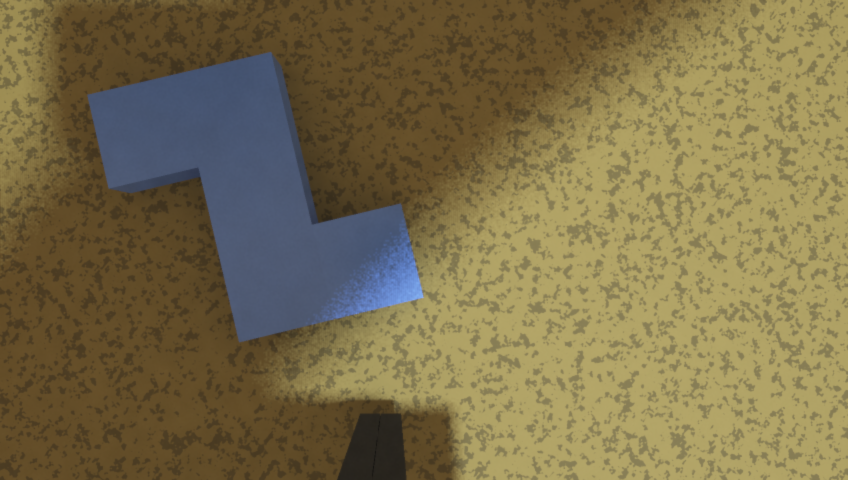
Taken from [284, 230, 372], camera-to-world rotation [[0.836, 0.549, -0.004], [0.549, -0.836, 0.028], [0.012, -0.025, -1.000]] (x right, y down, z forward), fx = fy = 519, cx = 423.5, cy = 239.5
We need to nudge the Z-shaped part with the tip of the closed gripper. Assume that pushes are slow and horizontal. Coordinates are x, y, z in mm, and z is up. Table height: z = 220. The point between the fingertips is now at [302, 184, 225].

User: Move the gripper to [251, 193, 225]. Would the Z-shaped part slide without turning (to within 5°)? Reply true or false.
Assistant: false
